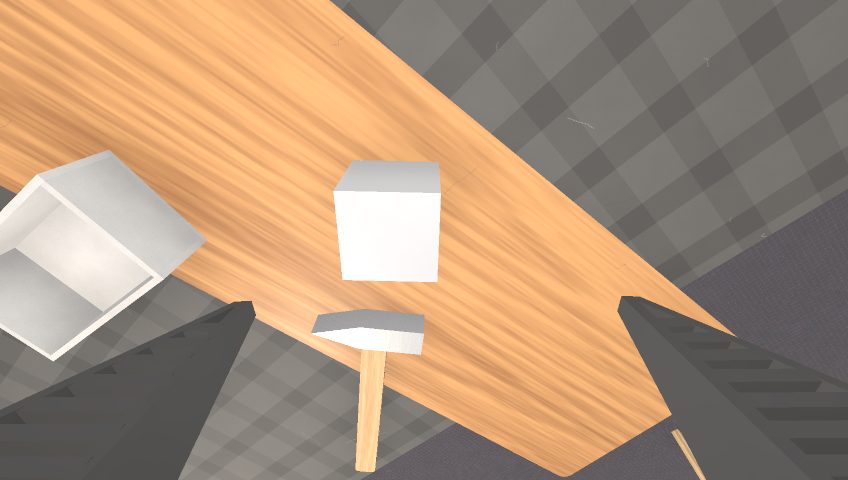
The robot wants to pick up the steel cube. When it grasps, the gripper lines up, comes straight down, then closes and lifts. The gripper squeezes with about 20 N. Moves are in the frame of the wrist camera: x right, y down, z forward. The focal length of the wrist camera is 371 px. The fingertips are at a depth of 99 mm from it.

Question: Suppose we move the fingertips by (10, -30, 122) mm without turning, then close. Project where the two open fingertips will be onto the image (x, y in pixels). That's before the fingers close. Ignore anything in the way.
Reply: (363, 220) and (526, 217)

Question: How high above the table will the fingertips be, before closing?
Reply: 25 mm

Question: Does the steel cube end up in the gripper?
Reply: No.
